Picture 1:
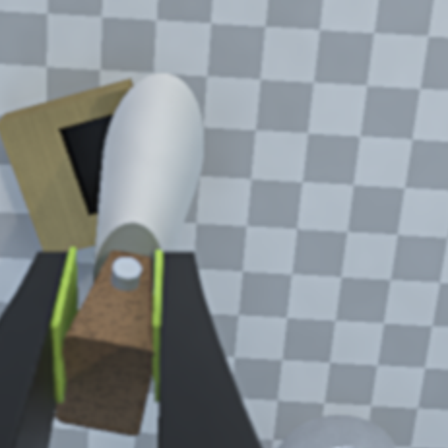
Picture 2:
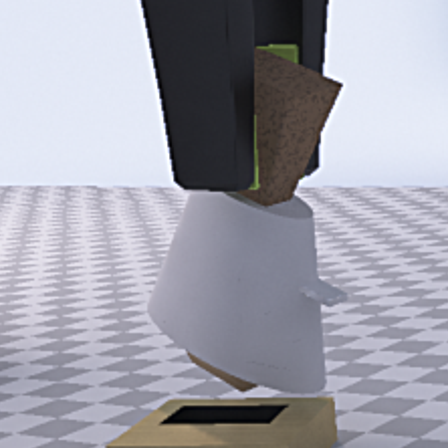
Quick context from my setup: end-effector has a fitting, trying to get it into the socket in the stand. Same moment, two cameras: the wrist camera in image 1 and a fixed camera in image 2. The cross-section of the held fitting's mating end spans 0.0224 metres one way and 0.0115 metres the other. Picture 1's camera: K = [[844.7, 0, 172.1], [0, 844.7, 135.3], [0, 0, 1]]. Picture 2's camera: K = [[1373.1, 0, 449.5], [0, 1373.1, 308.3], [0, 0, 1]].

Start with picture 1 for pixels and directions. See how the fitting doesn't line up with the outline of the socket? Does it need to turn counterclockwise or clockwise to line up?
counterclockwise
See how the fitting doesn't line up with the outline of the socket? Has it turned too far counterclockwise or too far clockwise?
clockwise
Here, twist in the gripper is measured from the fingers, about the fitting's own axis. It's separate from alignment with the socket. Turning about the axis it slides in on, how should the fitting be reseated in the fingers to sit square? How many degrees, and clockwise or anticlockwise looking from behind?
8 degrees anticlockwise
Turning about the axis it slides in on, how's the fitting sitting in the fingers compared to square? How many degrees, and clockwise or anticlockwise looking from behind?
8 degrees clockwise
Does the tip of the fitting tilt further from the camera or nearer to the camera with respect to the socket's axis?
nearer
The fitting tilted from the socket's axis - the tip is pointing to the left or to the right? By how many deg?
right, 3°
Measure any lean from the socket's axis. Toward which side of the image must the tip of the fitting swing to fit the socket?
Left
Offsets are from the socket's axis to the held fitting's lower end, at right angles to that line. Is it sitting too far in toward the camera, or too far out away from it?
Too far in toward the camera
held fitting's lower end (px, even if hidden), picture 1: (156, 142)
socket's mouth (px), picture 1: (100, 166)
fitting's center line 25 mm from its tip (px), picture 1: (142, 209)
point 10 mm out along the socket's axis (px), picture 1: (96, 179)
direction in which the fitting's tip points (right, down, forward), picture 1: [0.12, -0.61, 0.79]
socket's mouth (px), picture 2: (224, 414)
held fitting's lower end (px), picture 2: (230, 372)
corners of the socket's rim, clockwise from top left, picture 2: (157, 424), (182, 406), (289, 404), (269, 423)
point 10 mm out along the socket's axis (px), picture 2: (220, 370)
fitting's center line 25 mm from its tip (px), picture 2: (243, 276)
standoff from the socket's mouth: 5.4 mm
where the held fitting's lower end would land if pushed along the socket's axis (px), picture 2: (232, 394)
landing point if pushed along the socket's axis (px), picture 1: (157, 135)
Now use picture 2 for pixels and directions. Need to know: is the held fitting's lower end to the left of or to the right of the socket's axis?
right
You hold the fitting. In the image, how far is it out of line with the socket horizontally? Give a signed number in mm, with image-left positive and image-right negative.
-2.3 mm
